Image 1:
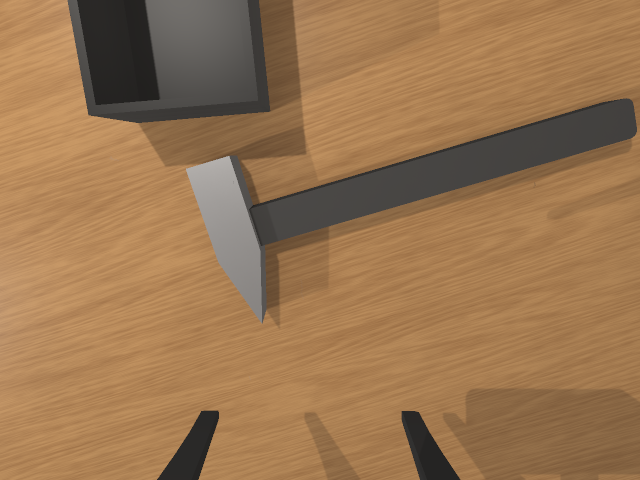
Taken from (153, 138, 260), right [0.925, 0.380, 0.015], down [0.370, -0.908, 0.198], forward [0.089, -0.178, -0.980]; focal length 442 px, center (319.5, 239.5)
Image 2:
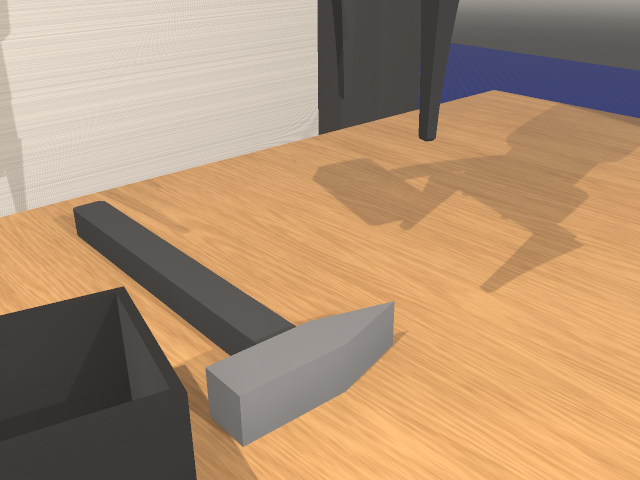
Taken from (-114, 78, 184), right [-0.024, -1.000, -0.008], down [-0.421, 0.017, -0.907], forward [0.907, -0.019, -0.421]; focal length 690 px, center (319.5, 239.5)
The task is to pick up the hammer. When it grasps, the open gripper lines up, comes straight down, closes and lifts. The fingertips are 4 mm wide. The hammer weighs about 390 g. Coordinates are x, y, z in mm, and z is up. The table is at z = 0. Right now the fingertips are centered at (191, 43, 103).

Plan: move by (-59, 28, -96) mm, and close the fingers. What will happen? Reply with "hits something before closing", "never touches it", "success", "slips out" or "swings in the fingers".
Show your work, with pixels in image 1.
Open fingertips: (174, 243) and (298, 244)
Their height above the table: 7 mm
Way in: clear.
The fingers overlap it by 17 mm from their tips.
Width at the pads: 25 mm
Once gripped, the pads press on it about 10° from head-on.
Weight: about 390 g
Center of mass: (260, 219), 18 mm horizontally from the middle of where it's gripped
The pads can hold that.
Answer: success

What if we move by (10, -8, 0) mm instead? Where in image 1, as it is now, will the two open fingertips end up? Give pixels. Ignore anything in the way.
(234, 439) and (414, 439)

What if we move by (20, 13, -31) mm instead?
(283, 365) and (438, 366)
